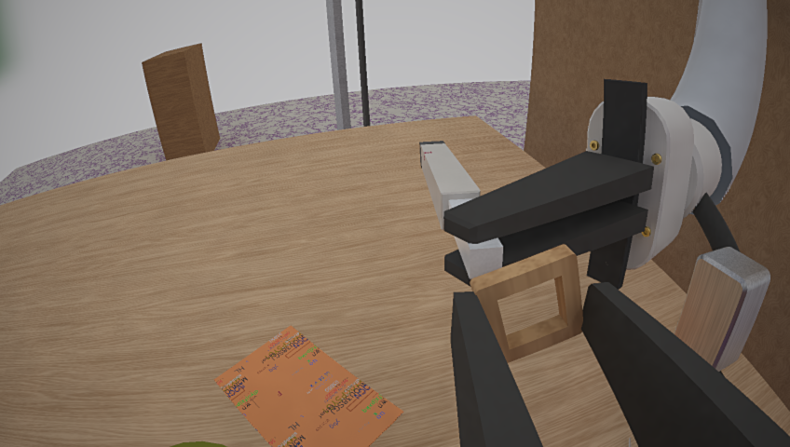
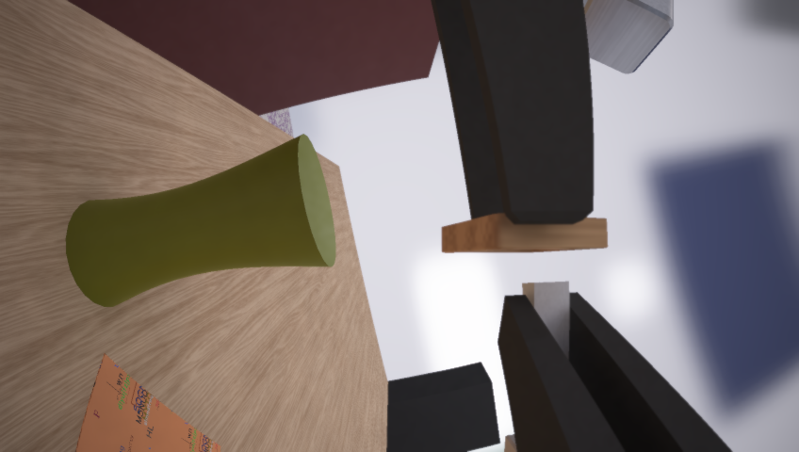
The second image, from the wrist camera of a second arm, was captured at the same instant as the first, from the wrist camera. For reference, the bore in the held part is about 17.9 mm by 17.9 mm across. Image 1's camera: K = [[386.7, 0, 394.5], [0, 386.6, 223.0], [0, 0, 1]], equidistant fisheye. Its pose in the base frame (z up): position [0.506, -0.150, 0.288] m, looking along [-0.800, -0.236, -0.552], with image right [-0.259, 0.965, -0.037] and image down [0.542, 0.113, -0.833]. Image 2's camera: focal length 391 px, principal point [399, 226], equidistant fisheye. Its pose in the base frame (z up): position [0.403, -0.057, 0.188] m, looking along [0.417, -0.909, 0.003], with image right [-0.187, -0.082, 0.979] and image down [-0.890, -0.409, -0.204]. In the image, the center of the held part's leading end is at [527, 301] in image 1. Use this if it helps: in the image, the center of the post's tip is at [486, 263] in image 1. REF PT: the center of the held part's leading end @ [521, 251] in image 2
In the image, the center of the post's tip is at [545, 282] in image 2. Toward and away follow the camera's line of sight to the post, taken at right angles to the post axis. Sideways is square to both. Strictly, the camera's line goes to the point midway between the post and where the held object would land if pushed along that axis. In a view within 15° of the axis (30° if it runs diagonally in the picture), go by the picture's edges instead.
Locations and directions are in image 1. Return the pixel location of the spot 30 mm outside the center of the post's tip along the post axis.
[516, 329]

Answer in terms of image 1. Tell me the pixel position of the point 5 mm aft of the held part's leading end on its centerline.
[533, 312]

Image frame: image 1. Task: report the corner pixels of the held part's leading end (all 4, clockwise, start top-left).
[468, 279], [565, 242], [575, 320], [490, 353]

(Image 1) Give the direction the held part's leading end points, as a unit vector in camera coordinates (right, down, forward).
[-0.06, -0.37, 0.93]

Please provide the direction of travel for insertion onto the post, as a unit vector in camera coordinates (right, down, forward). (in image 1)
[-0.01, -0.37, 0.93]

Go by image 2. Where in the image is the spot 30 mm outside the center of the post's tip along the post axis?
[538, 165]

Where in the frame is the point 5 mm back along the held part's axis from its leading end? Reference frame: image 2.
[520, 228]

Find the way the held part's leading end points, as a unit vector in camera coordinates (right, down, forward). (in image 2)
[0.00, 1.00, -0.09]

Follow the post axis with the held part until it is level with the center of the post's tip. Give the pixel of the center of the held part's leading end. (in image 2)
[522, 283]

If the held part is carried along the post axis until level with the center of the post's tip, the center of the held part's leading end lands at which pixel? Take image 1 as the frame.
[520, 288]

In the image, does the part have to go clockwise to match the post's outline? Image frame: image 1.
Yes.

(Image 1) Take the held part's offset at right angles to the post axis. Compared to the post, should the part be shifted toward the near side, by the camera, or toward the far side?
Toward the near side, 13 mm.

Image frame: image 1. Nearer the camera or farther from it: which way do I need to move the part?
Nearer the camera.

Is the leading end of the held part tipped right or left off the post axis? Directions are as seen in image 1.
left

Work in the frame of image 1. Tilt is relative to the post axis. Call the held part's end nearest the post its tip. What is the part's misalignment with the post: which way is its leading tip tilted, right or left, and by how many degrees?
Left, 3 degrees

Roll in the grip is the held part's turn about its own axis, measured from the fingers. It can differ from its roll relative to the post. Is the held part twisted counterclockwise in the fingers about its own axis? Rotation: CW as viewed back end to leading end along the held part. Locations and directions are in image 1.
yes
